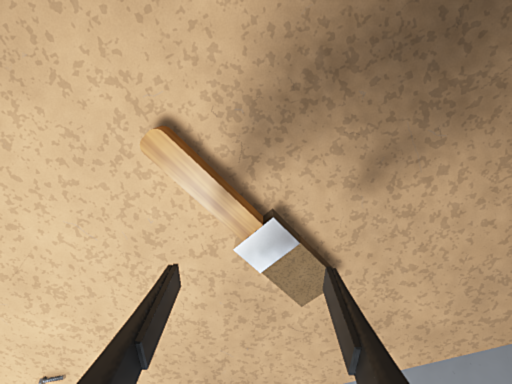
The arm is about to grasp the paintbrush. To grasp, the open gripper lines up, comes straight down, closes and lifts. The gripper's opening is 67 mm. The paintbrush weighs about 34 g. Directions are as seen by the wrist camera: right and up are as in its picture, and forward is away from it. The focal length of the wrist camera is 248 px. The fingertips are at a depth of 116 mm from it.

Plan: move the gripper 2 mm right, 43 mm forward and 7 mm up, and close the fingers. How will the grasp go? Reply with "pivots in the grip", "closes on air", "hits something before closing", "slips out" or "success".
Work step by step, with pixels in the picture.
Open fingertips: (204, 240) and (308, 242)
Their height above the table: 15 mm
Way in: clear.
Between the pads: nothing. They close 2 mm short of it.
Answer: closes on air
